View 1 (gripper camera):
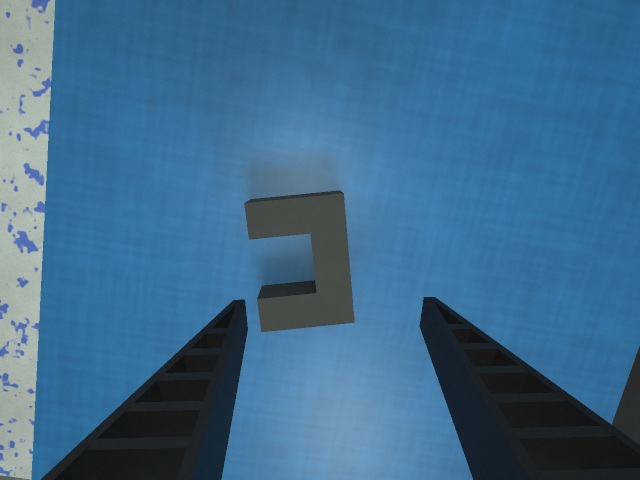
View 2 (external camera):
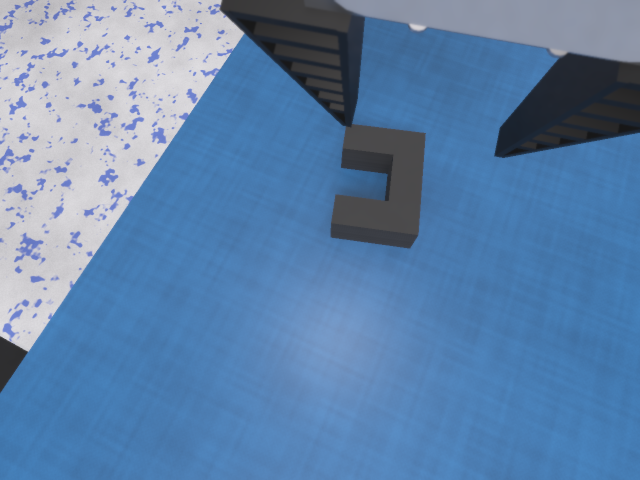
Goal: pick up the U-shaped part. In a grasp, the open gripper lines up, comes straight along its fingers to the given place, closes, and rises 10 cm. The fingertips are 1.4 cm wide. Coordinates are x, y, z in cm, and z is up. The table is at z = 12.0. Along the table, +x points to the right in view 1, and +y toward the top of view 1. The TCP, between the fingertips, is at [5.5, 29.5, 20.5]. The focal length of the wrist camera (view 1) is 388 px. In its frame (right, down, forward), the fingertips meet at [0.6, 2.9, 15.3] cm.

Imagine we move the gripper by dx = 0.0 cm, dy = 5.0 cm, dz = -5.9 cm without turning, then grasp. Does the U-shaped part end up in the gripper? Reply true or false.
false
